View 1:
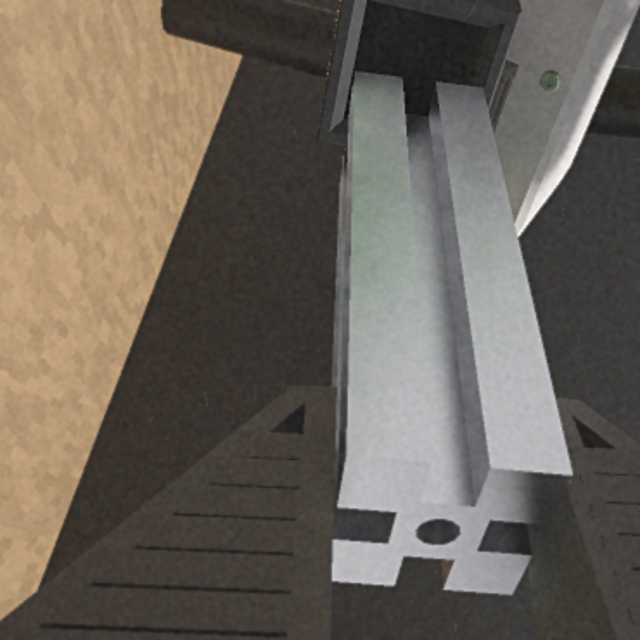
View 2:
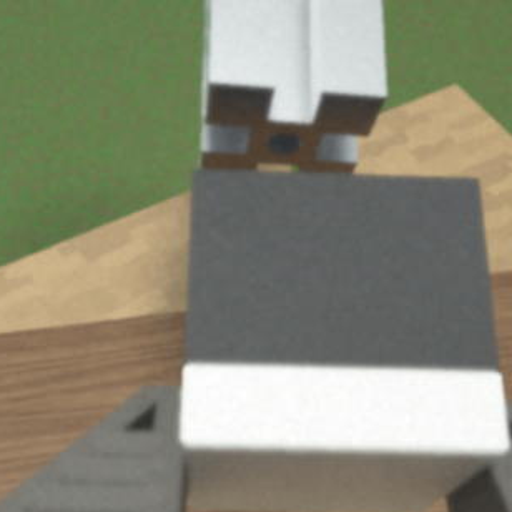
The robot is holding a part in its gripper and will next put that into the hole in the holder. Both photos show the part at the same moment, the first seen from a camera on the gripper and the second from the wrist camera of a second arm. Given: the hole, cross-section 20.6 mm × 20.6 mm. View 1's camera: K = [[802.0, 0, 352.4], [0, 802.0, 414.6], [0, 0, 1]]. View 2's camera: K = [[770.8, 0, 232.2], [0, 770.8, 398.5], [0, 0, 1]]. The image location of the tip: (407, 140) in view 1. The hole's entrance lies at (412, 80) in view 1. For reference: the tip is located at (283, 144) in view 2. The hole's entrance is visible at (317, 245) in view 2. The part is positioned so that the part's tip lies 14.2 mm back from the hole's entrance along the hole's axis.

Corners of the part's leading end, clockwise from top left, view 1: (354, 71), (482, 87), (455, 201), (339, 187)
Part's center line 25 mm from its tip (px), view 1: (414, 226)
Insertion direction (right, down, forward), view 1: [0.05, -0.72, 0.70]
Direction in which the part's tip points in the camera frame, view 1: [0.01, -0.72, 0.69]
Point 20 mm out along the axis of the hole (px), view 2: (313, 106)
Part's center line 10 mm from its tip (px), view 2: (283, 76)
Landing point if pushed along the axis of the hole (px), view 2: (284, 244)
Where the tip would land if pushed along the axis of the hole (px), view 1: (407, 101)

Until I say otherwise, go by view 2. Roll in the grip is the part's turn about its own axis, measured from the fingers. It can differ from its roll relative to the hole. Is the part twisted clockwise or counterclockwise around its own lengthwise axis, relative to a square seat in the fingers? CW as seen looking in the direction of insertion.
Clockwise

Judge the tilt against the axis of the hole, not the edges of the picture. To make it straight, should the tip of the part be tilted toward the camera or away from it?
The tip should be tilted 2° toward the camera.

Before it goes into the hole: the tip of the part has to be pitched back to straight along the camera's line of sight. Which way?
Toward the lens

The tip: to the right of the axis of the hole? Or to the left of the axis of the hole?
Left

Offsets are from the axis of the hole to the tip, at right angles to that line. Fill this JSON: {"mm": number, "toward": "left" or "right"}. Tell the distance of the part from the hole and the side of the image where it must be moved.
{"mm": 3.8, "toward": "right"}

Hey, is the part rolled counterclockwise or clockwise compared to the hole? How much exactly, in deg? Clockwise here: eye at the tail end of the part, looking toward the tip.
4 deg counterclockwise
